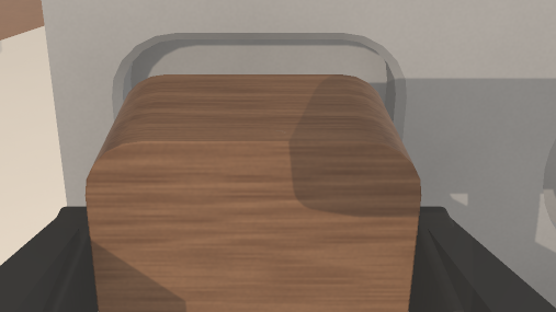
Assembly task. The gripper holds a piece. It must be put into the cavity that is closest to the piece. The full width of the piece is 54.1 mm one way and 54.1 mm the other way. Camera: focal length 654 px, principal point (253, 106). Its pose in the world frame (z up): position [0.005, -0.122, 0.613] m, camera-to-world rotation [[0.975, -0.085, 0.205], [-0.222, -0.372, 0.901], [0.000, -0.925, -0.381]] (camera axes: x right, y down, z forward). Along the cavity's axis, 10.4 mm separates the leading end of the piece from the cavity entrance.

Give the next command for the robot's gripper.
It's lined up and straight, so slide it straight in.
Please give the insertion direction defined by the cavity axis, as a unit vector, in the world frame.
[0.22, 0.98, 0.00]
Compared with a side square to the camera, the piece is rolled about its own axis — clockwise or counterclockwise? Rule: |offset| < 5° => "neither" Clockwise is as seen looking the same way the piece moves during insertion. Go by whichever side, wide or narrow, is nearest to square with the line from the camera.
neither
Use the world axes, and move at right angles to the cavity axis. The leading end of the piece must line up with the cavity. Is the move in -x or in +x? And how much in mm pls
+x, 1.3 mm
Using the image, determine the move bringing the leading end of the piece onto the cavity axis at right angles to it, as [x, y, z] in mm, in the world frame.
[1.3, -0.3, 0.2]
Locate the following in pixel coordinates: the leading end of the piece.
(253, 192)
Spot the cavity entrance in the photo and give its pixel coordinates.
(259, 168)
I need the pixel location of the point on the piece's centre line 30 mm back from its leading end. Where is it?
(253, 279)
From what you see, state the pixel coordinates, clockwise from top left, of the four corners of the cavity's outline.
(116, 42), (402, 42), (381, 277), (135, 277)
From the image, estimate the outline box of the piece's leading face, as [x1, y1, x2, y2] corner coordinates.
[117, 73, 388, 294]
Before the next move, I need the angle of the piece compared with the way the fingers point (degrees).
0°
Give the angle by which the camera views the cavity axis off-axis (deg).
28°
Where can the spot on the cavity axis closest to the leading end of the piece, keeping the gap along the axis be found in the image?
(259, 191)
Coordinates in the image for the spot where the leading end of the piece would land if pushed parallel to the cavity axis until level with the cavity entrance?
(253, 169)
